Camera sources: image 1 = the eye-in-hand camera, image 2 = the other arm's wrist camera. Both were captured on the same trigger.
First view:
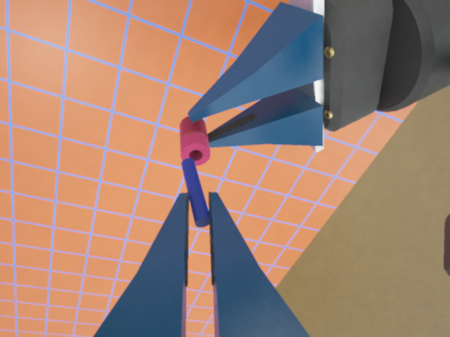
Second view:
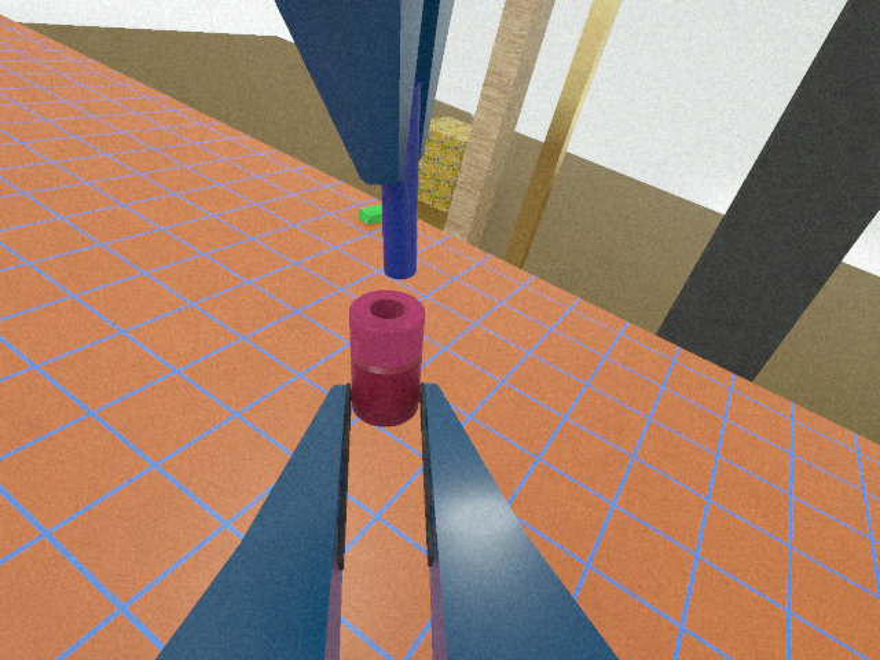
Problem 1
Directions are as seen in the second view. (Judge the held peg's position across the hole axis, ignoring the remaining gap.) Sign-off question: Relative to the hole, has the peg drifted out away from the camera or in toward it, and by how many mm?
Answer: Out away from the camera, 3.3 mm
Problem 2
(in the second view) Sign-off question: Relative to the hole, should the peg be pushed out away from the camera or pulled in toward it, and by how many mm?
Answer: In toward the camera, 3.3 mm
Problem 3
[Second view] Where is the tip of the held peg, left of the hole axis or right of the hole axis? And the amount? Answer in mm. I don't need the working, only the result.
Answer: Right, 2.0 mm
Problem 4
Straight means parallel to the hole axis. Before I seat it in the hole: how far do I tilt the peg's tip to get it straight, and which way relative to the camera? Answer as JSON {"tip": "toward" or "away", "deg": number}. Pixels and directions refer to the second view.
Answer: {"tip": "toward", "deg": 6.6}
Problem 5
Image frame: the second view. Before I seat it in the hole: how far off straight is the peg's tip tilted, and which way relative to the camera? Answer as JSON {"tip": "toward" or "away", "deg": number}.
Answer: {"tip": "away", "deg": 6.6}
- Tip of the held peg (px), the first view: [187, 163]
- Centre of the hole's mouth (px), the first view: [195, 155]
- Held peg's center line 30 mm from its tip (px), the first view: [202, 219]
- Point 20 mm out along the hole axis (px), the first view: [199, 188]
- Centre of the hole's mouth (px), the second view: [387, 308]
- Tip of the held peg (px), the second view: [400, 269]
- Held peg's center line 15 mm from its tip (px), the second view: [399, 191]
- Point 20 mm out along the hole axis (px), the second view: [389, 200]
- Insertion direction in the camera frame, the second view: [-0.07, 0.81, 0.58]
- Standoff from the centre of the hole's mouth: 6.1 mm
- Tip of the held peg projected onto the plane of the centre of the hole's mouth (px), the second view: [399, 299]
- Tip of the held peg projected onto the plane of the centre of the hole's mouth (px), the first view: [187, 154]
